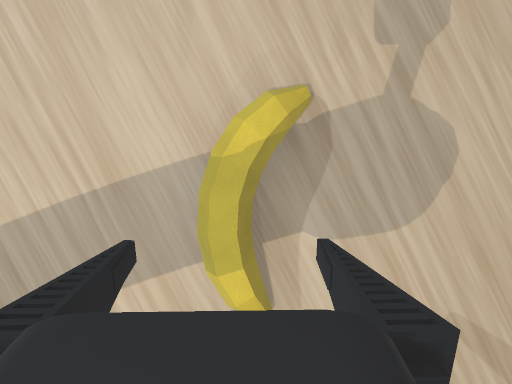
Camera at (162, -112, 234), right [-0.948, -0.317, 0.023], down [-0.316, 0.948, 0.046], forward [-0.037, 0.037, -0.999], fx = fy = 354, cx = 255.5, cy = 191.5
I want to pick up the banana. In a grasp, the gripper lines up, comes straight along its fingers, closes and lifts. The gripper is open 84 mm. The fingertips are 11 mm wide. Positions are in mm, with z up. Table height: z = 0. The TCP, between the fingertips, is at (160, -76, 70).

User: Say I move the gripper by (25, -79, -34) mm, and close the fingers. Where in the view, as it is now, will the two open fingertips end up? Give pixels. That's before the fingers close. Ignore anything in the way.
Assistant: (155, 87) and (307, 87)

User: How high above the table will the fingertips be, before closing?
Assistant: 36 mm

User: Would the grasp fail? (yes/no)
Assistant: yes
